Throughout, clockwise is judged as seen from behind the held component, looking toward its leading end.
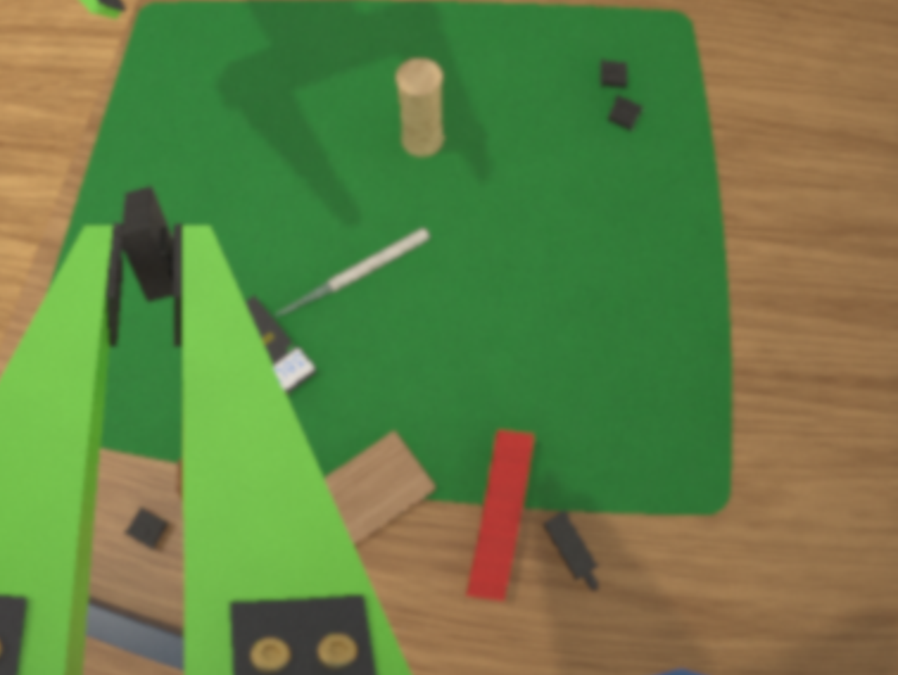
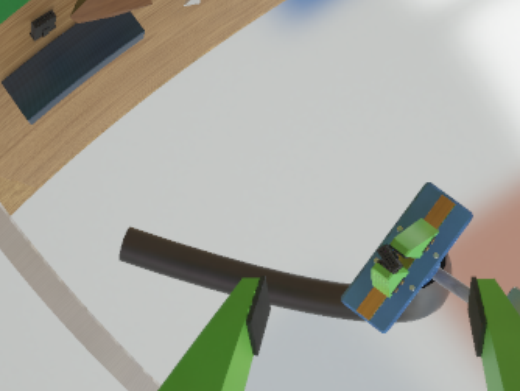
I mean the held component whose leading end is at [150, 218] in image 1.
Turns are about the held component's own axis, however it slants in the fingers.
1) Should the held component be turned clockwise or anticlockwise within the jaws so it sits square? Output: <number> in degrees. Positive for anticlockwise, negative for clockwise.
-17.8
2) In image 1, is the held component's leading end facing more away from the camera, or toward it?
away
